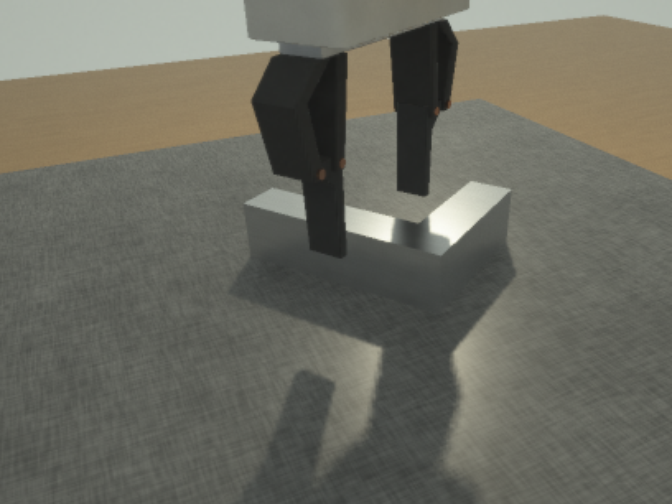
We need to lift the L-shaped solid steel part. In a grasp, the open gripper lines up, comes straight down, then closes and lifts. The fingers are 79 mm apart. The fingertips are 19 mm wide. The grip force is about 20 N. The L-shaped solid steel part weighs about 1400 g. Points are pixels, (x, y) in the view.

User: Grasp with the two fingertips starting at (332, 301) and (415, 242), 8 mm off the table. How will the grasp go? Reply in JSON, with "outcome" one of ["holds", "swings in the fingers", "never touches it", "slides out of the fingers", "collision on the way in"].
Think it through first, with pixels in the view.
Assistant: Way in: clear.
The fingers overlap it by 27 mm from their tips.
Width at the pads: 27 mm
Once gripped, the pads press on it head-on.
Weight: about 1400 g
Center of mass: (390, 241), 17 mm horizontally from the middle of where it's gripped
The pads can hold that.
Answer: {"outcome": "holds"}
